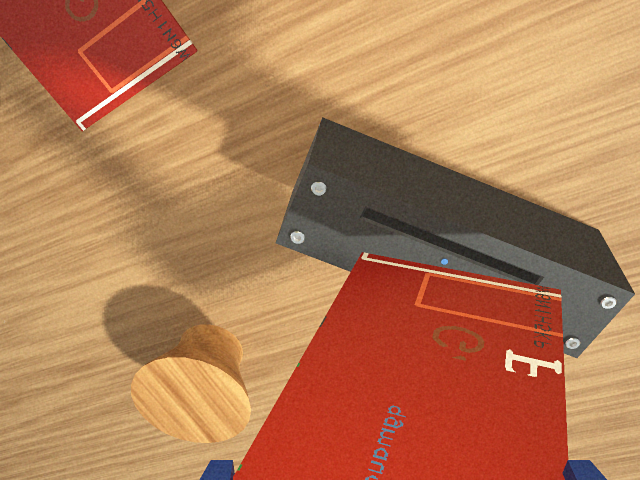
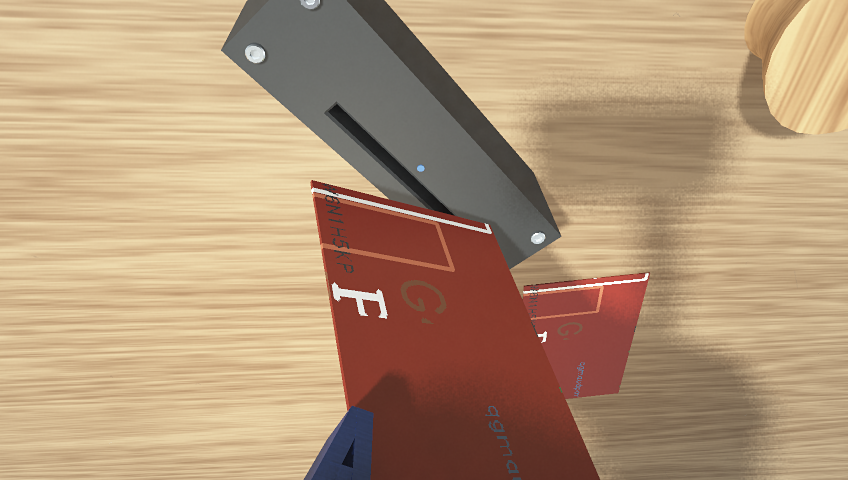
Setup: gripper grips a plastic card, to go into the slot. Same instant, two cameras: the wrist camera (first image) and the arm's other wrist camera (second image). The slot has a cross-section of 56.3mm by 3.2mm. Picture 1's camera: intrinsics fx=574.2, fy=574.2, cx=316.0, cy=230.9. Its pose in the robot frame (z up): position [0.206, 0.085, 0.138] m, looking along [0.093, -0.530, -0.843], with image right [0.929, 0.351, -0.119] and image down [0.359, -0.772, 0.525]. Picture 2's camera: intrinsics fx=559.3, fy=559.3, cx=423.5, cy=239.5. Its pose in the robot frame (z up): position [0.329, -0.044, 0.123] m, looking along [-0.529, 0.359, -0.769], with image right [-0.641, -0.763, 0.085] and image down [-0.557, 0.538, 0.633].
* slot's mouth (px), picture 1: (452, 248)
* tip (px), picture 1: (456, 270)
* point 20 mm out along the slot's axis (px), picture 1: (458, 289)
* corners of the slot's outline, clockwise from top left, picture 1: (366, 209), (541, 277), (535, 285), (362, 217)
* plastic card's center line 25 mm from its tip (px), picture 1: (442, 322)
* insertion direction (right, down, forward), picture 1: [0.12, -0.53, 0.84]
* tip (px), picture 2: (408, 205)
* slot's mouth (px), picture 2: (406, 178)
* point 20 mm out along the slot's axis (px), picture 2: (411, 222)
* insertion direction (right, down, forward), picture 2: [-0.08, -0.63, 0.77]
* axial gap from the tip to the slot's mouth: 12.0 mm
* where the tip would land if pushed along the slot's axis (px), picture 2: (405, 179)
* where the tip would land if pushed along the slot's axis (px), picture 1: (452, 247)
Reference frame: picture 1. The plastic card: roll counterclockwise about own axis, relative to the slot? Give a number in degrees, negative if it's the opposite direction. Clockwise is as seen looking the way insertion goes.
20.6
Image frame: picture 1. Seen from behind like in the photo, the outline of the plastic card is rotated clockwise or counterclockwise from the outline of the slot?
counterclockwise
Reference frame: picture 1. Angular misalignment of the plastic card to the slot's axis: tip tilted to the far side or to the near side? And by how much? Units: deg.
far side, 7.2 deg
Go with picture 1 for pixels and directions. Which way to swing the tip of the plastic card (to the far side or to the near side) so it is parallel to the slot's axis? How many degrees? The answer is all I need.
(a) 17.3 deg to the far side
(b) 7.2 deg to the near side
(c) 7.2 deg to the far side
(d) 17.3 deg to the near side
b
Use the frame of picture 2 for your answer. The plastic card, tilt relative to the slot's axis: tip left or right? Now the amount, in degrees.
left, 8.2 deg
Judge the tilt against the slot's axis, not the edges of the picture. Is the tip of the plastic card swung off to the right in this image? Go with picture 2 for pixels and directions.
No.
